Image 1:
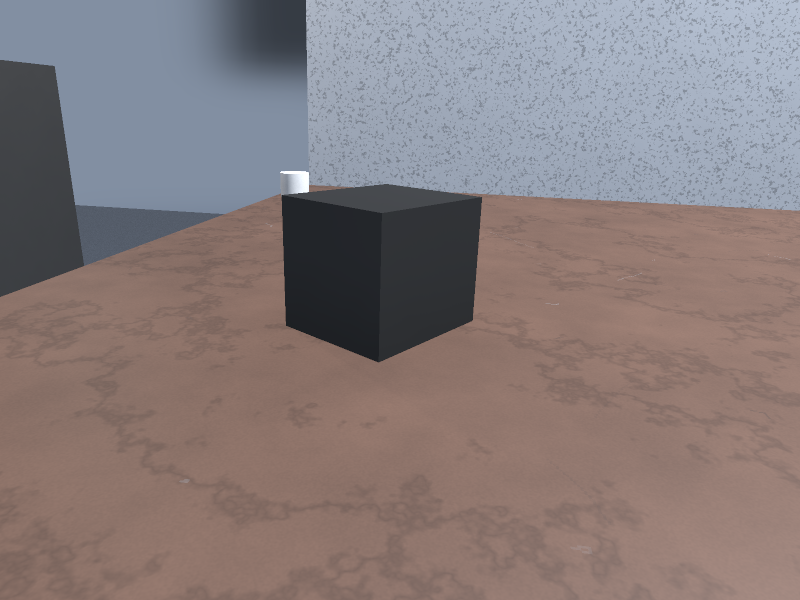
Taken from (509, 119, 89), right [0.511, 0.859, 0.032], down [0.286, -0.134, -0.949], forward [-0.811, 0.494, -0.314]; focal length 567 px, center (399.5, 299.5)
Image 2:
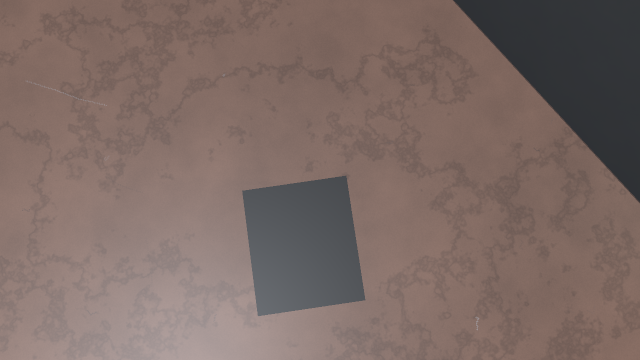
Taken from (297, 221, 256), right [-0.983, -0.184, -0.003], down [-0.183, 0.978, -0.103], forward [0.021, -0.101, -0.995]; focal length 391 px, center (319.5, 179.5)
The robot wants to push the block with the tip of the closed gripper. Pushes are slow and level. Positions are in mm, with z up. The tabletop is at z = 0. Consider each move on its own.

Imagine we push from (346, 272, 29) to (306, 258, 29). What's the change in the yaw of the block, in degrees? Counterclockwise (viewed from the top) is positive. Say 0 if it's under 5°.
25

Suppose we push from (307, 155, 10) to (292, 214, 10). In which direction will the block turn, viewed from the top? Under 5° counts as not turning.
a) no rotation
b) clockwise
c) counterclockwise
b

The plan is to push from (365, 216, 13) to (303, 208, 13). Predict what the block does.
It slides, and turns clockwise by about 50° (seen from above).

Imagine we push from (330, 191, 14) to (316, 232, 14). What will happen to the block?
It slides, and turns counterclockwise by about 20° (seen from above).

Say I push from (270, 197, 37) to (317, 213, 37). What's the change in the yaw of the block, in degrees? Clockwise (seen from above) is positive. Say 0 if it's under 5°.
-39

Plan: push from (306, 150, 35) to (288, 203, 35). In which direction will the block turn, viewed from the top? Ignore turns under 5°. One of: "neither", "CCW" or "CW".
CW

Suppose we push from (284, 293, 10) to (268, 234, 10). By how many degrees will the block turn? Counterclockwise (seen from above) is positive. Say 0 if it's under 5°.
39

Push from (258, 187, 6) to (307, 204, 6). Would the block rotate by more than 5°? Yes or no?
Yes

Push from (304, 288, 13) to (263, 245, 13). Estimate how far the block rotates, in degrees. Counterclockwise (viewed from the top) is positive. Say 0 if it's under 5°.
22
